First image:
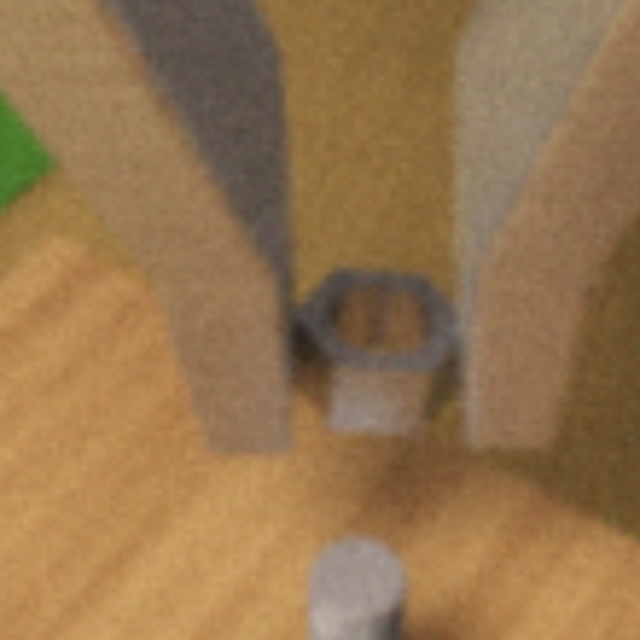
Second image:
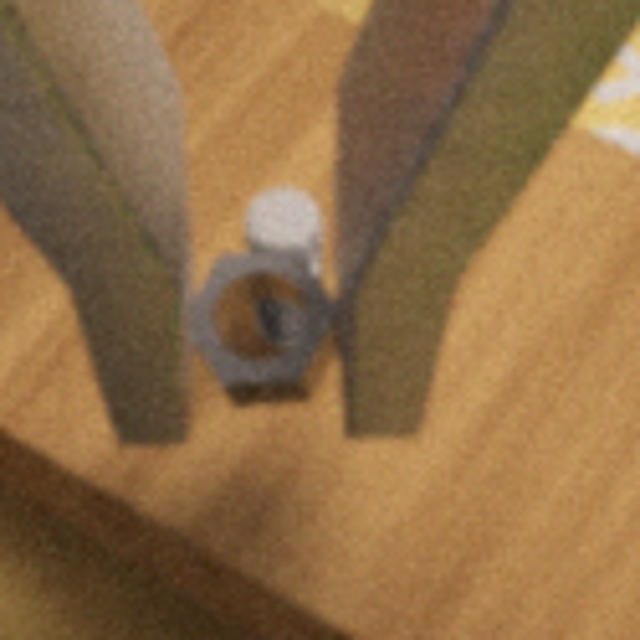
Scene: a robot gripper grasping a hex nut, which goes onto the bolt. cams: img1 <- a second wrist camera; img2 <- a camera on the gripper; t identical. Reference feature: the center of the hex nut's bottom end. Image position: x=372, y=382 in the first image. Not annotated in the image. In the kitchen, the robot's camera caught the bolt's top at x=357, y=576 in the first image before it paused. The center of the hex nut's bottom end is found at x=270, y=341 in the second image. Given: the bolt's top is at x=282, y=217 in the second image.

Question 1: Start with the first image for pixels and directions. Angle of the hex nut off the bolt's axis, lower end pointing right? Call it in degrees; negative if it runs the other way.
-5.0

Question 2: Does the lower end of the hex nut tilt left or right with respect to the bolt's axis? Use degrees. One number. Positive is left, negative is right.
+5.0

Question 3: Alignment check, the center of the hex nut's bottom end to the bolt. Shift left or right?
left

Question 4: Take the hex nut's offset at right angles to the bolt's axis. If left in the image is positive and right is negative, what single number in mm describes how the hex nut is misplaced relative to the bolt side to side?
-1 mm

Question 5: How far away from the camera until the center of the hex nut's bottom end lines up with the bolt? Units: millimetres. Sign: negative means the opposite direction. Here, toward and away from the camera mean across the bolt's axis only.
-17

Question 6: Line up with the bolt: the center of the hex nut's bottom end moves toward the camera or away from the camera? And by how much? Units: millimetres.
17 mm toward

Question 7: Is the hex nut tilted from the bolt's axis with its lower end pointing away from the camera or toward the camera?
toward
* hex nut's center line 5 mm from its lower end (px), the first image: x=379, y=336
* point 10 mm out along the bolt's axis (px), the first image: x=359, y=502
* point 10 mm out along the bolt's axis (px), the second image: x=277, y=157
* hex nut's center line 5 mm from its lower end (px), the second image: x=263, y=322
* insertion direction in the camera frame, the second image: [0.04, 0.55, 0.84]
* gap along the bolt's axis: 3 mm
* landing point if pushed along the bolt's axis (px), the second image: x=272, y=360
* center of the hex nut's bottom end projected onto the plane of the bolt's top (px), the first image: x=371, y=408
